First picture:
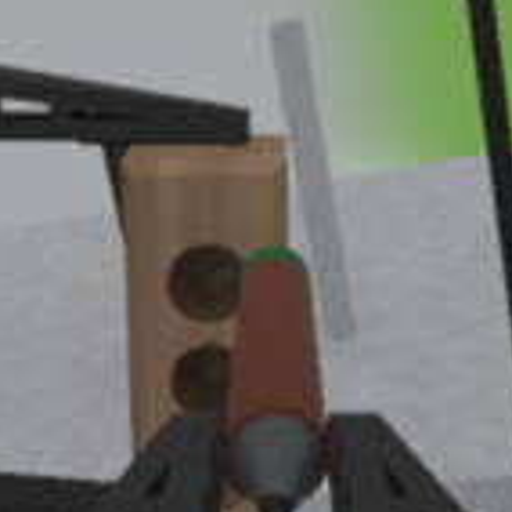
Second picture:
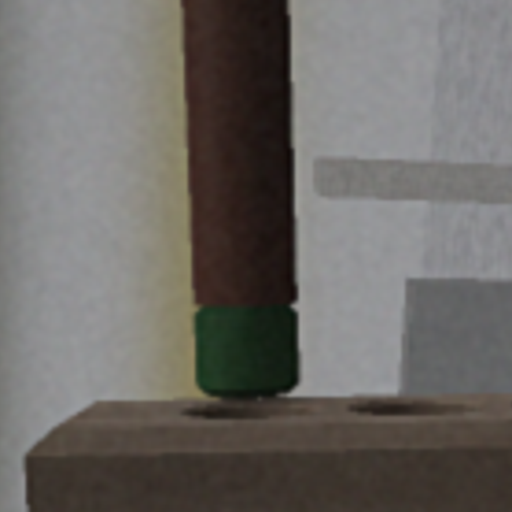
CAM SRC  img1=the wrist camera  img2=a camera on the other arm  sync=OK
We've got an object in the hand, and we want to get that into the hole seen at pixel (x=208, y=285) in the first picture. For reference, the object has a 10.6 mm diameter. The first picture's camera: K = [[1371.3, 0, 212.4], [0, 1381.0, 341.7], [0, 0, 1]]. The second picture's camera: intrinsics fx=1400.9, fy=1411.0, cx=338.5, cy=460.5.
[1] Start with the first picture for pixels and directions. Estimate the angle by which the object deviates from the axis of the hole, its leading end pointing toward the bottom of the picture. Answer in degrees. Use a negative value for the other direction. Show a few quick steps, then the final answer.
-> Leading end at [275, 279]
50 mm back along its center line: [275, 382]
If it were straight, that would be at [275, 382]
The difference has a component of 0.0 px toward the top of the picture
At about 8.24 px/mm, that's 0.0 / 8.24 = 0.0 mm
Its rear end leans asin(0.0 / 50) = 0° that way
Answer: 0
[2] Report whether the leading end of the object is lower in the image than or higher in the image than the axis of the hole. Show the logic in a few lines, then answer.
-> Leading end at [275, 279], hole at [208, 285]
Gap along the axis ≈ 0.5 mm
Pushed straight in, it lands at [275, 278]
Its miss has a component of 8.2 px toward the top of the picture
Scale that way ≈ 6.45 px/mm
Offset = 8.2 / 6.45 = 1.3 mm
Answer: Higher
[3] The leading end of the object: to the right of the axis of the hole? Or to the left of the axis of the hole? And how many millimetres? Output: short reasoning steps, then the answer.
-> Leading end at [275, 279], hole at [208, 285]
Gap along the axis ≈ 0.5 mm
Pushed straight in, it lands at [275, 278]
Its miss has a component of 66.5 px to the right
Scale that way ≈ 6.59 px/mm
Offset = 66.5 / 6.59 = 10.1 mm
Answer: Right, 10.1 mm
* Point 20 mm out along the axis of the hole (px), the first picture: [202, 321]
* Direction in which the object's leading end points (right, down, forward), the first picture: [0.04, -0.28, 0.96]
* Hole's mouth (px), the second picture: [251, 410]
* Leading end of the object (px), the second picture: [248, 393]
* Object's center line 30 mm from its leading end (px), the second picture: [238, 90]
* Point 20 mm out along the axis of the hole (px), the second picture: [244, 195]
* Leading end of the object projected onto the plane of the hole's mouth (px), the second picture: [248, 398]
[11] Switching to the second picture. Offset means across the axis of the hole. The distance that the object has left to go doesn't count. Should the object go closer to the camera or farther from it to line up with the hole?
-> Closer
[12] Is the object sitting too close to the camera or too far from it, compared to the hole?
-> Too far
